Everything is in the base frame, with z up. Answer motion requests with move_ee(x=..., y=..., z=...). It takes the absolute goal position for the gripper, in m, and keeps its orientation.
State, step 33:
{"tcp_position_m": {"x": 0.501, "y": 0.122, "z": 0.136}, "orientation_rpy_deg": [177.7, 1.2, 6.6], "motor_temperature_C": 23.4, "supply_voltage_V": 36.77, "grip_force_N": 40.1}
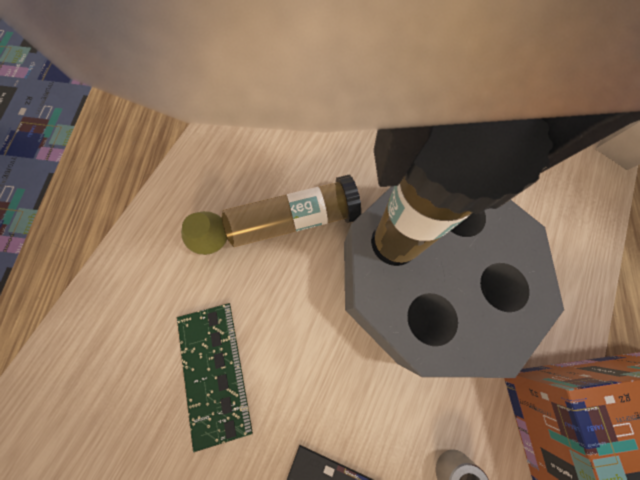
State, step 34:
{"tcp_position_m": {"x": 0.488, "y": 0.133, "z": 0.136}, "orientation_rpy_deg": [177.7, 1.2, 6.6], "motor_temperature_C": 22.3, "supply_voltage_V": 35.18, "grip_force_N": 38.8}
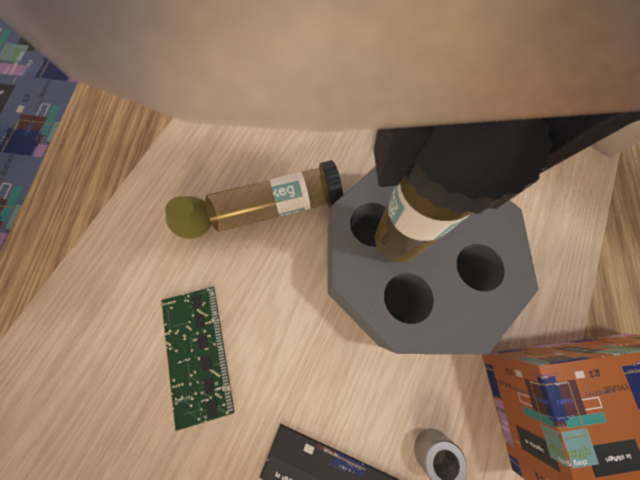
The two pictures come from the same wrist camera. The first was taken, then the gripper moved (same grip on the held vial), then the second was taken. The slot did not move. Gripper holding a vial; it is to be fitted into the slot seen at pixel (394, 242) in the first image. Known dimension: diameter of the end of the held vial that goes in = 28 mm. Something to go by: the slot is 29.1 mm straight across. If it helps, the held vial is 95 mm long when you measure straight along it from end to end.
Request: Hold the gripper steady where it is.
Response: move_ee(x=0.488, y=0.133, z=0.136)

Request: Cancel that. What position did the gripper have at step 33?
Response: {"x": 0.501, "y": 0.122, "z": 0.136}

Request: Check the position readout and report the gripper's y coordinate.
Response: 0.133 m
